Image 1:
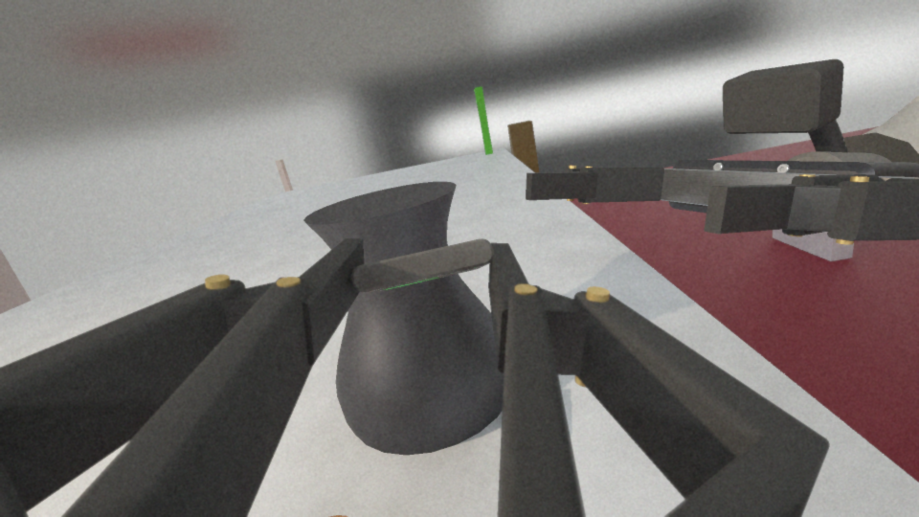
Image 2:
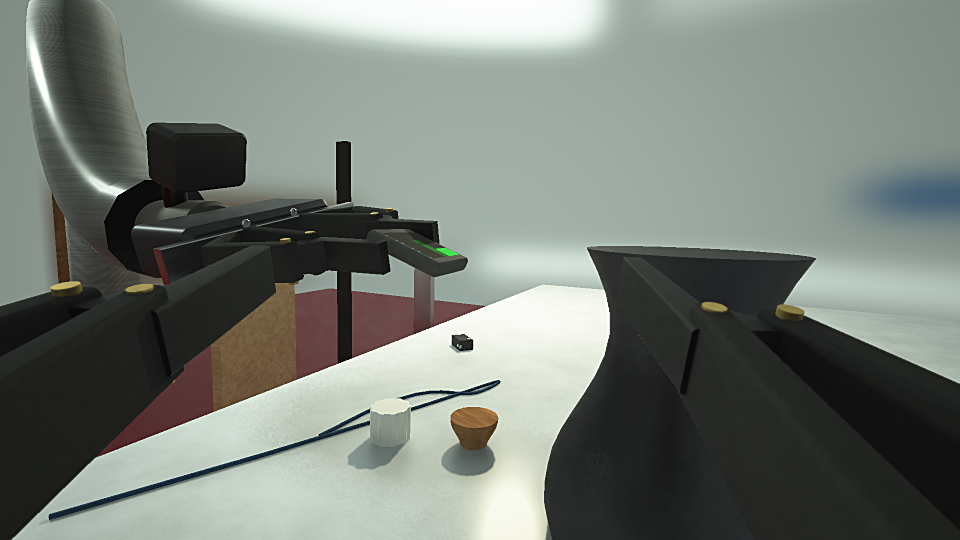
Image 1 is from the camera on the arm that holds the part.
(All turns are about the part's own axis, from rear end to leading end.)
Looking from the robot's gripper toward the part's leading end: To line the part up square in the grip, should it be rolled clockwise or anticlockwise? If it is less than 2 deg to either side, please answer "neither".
Clockwise
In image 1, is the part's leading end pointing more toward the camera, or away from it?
Away
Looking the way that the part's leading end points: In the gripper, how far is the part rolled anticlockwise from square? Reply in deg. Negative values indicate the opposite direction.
15
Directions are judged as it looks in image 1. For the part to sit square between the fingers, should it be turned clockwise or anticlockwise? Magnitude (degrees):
15 deg clockwise
